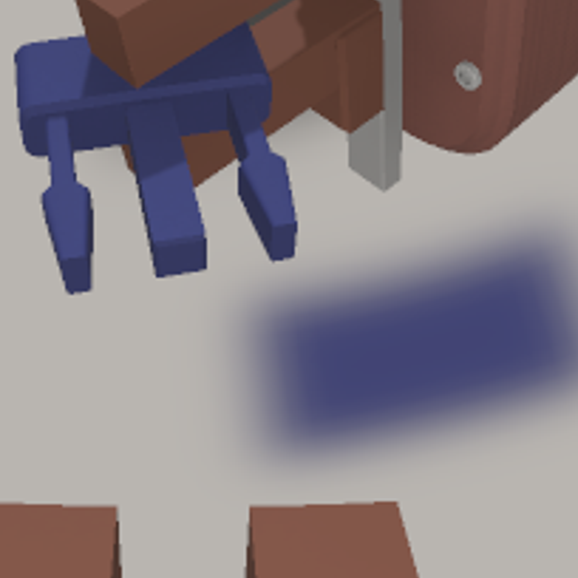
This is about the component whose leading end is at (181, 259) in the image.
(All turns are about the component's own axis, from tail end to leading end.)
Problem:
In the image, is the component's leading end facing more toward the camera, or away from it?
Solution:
toward

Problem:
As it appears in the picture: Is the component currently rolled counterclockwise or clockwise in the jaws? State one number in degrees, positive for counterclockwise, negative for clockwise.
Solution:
-8
